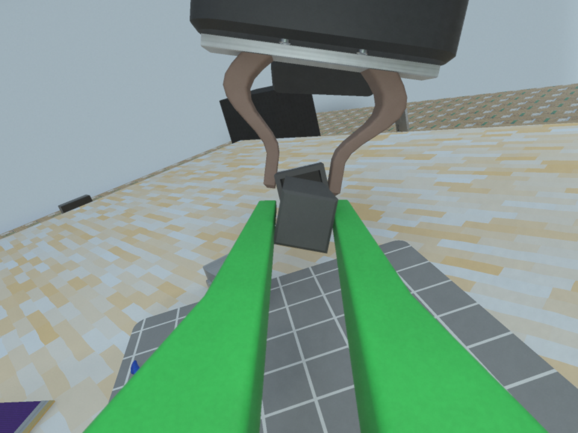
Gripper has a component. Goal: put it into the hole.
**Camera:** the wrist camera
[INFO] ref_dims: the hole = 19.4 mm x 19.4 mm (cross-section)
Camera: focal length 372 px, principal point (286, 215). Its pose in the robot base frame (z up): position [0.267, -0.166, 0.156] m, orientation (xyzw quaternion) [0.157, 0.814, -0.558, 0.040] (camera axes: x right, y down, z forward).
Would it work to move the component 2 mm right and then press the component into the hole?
Not yet. Roll the component 24 degrees counterclockwise, as seen from its rear end. Then make that move, and push it straight in.
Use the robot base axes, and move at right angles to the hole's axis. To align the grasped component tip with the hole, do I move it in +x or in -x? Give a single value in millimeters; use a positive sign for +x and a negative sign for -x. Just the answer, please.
-2
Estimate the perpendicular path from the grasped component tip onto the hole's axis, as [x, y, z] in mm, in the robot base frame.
[-1.7, 0.4, -0.4]
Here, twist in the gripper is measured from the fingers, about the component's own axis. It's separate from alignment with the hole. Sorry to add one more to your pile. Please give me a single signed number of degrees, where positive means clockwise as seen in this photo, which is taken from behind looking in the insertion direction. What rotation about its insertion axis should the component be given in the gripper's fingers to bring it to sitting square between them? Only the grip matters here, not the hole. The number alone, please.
-11
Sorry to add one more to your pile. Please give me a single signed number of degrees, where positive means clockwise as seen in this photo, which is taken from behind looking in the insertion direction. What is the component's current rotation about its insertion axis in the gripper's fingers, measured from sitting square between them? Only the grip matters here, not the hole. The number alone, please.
11
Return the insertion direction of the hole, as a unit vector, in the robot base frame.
[-0.19, -0.96, -0.21]
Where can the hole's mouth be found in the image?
(304, 194)
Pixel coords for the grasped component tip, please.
(300, 197)
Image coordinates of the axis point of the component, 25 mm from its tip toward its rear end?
(302, 205)
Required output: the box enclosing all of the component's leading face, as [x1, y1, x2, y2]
[281, 177, 320, 216]
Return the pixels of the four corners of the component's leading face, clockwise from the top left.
(287, 177), (320, 183), (313, 216), (281, 210)
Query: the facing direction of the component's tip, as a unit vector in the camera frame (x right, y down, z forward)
[0.01, -0.18, 0.98]
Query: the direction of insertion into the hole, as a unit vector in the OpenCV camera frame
[0.03, -0.18, 0.98]
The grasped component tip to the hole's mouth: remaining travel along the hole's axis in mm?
Unclear from nearly end-on: about 1 to 20 mm. A look from the side would help.
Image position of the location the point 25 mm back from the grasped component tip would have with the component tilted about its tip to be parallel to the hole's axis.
(301, 205)
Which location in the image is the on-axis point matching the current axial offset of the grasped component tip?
(304, 197)
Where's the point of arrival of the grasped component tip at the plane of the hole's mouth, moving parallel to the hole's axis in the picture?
(300, 194)
